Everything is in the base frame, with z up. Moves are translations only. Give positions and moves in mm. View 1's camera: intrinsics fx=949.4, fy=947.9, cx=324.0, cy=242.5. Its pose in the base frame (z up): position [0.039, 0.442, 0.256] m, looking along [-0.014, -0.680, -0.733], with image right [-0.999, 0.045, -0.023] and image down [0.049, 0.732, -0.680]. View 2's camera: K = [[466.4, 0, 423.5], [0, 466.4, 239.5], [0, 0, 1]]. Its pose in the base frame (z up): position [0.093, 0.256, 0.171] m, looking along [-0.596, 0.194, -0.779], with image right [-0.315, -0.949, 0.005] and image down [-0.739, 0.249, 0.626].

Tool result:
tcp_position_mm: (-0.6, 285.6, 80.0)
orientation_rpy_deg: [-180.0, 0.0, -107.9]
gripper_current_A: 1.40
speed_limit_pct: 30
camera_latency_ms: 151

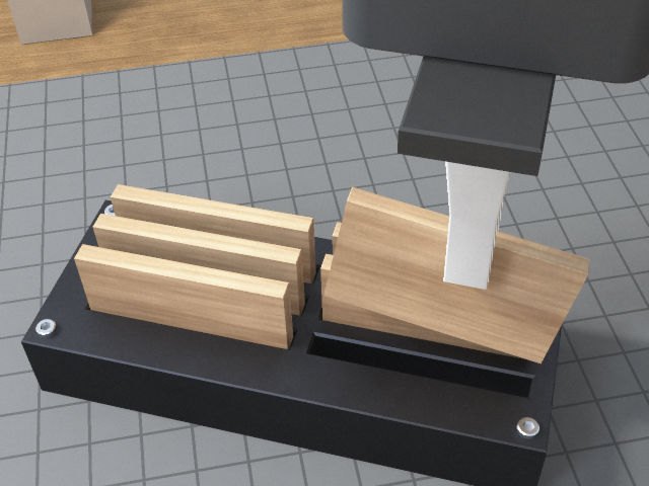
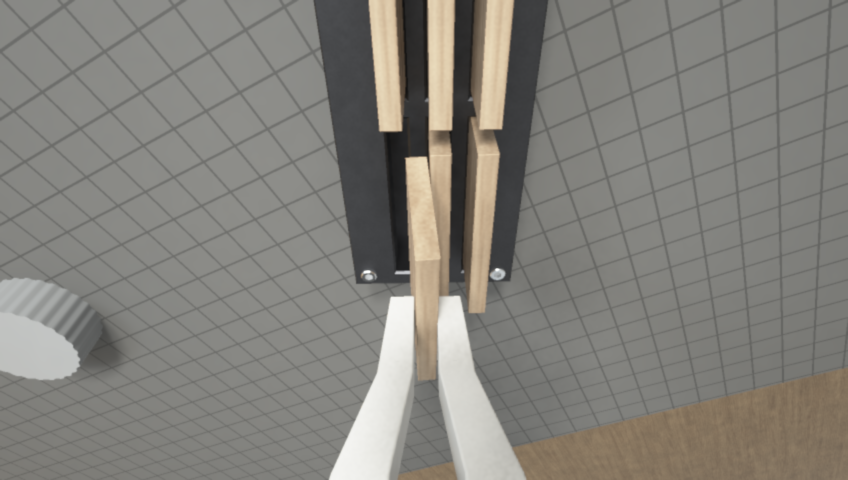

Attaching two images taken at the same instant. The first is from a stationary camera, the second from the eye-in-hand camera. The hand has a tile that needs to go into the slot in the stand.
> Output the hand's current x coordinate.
-0.6 mm
